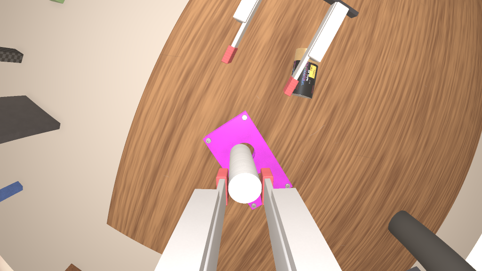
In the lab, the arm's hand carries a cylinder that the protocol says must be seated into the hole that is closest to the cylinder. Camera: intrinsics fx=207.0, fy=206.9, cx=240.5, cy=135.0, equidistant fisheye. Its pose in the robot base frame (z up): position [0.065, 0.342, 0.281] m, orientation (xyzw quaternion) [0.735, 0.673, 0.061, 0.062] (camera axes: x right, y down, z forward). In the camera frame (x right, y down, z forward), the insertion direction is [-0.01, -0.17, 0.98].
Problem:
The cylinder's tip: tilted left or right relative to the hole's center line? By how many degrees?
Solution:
2 degrees left

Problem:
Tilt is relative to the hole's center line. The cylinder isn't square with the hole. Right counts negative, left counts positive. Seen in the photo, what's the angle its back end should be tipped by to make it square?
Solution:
2°

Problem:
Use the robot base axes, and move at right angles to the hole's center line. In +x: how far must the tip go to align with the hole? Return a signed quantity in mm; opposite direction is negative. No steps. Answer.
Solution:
-0.7

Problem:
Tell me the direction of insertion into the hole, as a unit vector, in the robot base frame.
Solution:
[0.00, 0.00, -1.00]

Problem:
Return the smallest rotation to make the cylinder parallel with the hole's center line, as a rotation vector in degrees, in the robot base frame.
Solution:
[2, 0, 0]

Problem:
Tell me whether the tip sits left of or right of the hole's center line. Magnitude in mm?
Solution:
4.8 mm left

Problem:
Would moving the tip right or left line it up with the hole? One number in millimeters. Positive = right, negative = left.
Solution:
4.8

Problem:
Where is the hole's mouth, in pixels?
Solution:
[244, 153]

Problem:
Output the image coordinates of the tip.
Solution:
[240, 154]

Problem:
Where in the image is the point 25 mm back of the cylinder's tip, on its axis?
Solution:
[241, 159]

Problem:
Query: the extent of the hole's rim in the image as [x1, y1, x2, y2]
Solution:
[233, 142, 254, 163]

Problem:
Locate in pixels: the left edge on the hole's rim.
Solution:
[233, 153]

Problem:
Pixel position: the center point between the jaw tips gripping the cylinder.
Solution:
[244, 181]

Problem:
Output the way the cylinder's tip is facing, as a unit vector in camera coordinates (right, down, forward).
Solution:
[-0.04, -0.17, 0.98]

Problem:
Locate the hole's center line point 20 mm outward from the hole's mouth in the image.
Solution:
[244, 157]

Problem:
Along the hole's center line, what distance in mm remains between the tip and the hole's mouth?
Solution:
Can't tell exactly when looking along the axis: roughly 0 to 6 mm. A look from the side would help.

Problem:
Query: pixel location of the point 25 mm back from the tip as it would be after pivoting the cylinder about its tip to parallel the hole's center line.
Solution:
[240, 159]

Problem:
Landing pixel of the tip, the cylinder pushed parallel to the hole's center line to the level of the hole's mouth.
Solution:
[240, 154]
